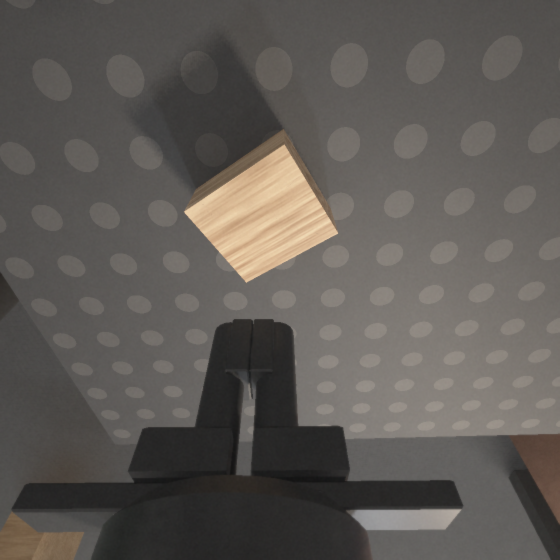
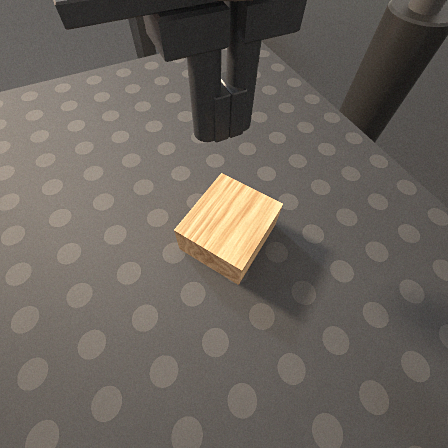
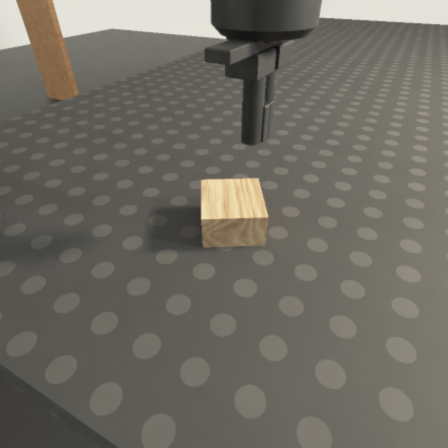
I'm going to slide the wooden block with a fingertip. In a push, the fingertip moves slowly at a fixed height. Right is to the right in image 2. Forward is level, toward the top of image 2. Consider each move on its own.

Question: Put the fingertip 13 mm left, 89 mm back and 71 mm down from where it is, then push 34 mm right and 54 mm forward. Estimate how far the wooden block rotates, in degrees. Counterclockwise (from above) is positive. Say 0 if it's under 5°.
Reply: 35

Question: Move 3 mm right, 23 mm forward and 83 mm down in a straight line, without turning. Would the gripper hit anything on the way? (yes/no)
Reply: yes

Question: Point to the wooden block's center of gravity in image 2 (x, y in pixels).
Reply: (229, 227)

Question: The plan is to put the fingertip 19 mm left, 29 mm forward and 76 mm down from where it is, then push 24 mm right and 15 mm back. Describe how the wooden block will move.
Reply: It slides, and turns clockwise by about 20° (seen from above).

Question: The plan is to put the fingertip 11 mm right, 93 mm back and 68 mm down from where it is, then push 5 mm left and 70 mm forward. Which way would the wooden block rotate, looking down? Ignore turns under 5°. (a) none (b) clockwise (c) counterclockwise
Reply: c
